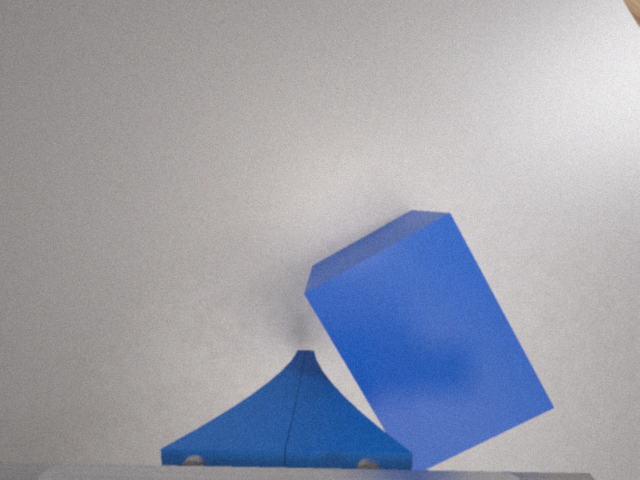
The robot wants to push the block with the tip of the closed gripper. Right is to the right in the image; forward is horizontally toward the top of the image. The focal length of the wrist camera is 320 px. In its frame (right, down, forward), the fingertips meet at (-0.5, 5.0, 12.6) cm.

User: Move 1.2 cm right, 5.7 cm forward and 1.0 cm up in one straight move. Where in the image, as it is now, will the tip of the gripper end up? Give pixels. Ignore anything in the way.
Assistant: (339, 223)

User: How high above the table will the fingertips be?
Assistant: 2.0 cm

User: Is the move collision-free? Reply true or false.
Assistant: false
